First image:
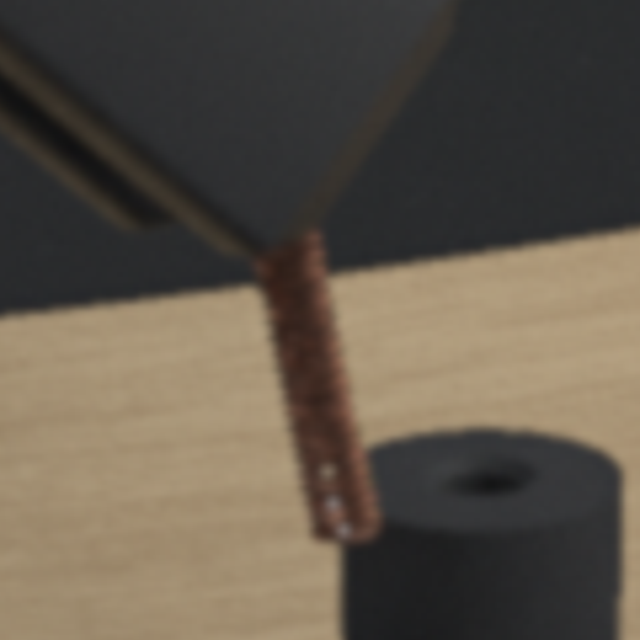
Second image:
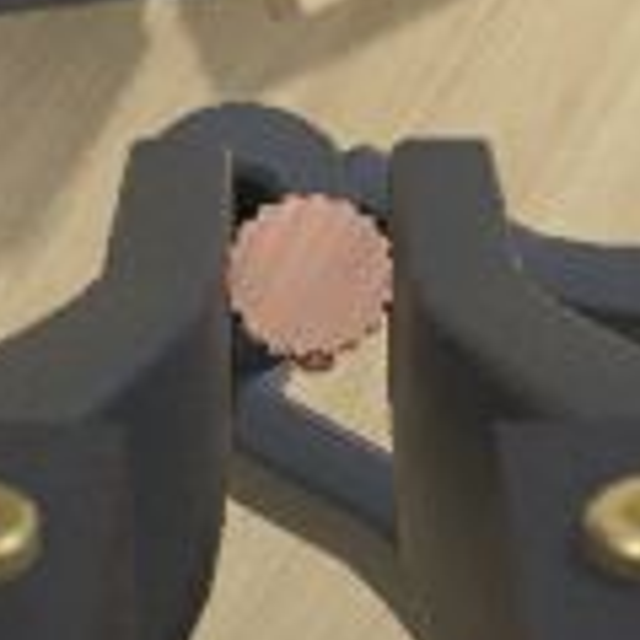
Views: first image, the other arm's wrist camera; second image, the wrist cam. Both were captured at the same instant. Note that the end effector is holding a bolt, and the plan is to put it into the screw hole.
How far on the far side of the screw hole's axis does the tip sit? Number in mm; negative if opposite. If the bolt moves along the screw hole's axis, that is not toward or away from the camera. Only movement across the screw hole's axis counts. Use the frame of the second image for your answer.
-9.0
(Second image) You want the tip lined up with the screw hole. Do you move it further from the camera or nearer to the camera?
Further
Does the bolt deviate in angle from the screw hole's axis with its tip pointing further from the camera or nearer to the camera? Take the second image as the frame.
Further
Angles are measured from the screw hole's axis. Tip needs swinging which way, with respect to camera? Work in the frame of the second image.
Toward the camera.
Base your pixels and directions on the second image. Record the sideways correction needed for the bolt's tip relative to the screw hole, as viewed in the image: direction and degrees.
Left, 5°
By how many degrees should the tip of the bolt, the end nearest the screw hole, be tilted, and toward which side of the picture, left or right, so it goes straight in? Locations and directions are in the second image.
5° to the left
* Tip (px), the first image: [346, 533]
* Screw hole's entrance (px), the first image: [480, 475]
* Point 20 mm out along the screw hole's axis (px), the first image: [479, 144]
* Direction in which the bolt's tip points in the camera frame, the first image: [0.19, 0.98, -0.01]
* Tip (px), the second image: [314, 349]
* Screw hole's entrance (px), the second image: [246, 205]
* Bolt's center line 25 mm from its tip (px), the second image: [310, 285]
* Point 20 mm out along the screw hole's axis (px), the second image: [277, 99]
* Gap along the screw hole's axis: 0.4 mm
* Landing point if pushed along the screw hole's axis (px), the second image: [314, 350]
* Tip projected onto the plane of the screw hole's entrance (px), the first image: [346, 540]
